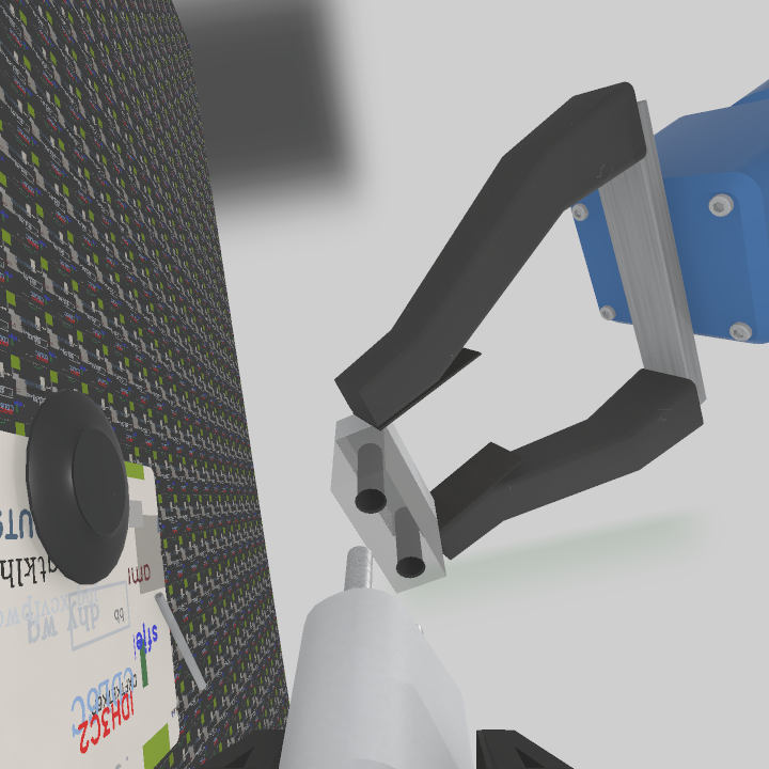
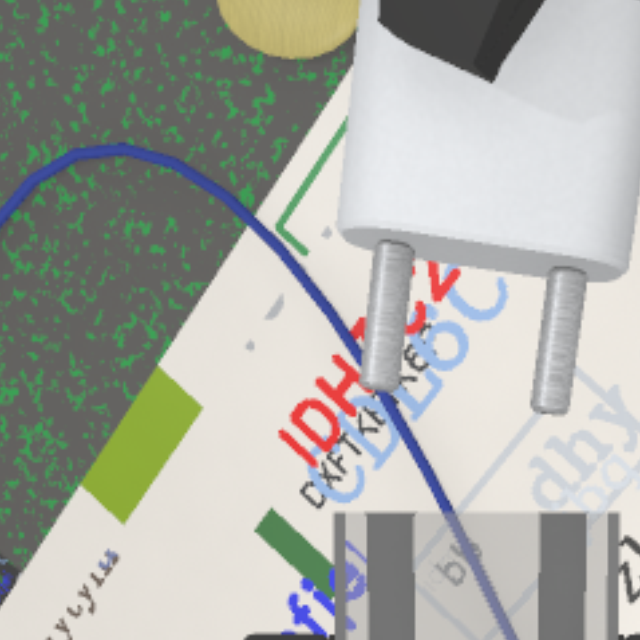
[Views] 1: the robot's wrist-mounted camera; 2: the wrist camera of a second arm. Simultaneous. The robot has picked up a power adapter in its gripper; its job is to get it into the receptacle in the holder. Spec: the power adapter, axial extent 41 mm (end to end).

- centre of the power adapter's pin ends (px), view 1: [386, 593]
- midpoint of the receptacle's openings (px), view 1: [391, 535]
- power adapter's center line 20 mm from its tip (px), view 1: [386, 692]
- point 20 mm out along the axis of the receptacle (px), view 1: [396, 623]
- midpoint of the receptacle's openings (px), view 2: [476, 511]
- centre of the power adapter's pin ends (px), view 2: [464, 401]
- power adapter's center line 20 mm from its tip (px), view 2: [487, 212]
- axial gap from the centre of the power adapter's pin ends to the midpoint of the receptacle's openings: 12 mm
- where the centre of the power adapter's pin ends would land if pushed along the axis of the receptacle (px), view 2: [464, 511]
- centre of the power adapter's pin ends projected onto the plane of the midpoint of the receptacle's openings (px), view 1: [384, 544]

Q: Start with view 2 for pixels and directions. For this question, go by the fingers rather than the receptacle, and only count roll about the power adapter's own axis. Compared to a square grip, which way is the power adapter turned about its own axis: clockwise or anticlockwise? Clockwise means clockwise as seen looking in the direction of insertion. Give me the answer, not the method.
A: anticlockwise

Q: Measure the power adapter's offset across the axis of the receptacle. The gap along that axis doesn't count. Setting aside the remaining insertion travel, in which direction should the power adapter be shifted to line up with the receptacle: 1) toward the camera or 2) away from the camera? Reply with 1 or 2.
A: 1

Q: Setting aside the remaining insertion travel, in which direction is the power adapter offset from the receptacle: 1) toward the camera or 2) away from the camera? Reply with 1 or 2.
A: 2

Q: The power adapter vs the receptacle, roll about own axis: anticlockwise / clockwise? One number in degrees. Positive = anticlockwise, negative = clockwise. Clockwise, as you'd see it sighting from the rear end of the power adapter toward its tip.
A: 3.7

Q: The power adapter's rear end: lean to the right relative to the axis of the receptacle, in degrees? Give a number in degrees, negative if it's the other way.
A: 7.4

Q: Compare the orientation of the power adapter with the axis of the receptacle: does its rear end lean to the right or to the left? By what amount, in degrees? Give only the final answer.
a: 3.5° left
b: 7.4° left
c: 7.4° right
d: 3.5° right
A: c

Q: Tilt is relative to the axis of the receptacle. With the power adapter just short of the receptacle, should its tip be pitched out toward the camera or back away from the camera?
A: Out toward the camera

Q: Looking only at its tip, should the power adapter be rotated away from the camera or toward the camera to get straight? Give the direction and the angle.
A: Toward the camera, 1.5°
